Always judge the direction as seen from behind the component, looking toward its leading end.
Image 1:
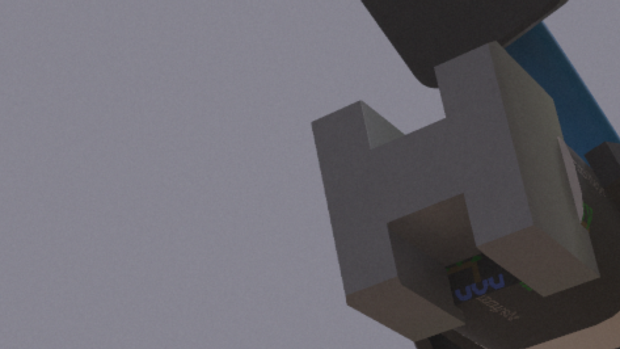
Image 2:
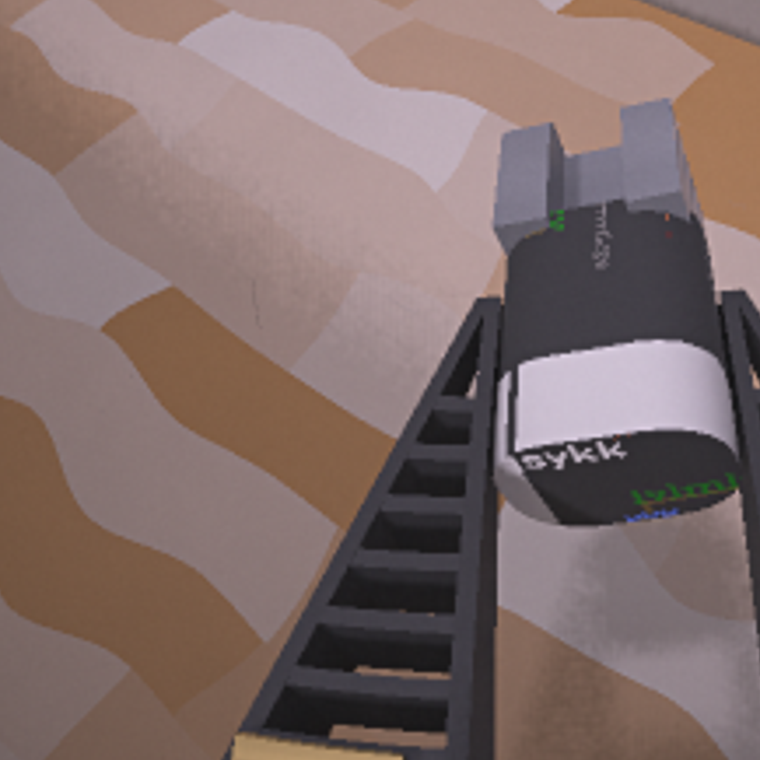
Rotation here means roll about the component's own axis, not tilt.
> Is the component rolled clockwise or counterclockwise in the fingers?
counterclockwise
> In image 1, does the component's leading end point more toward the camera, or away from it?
toward
